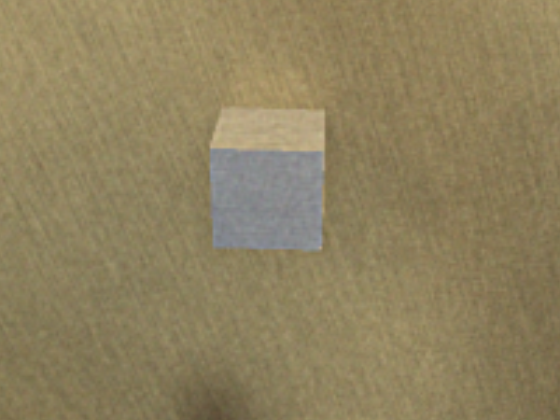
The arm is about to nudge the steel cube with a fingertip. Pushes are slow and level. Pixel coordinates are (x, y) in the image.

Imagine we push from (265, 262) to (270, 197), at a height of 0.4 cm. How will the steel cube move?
It slides along with almost no turn.
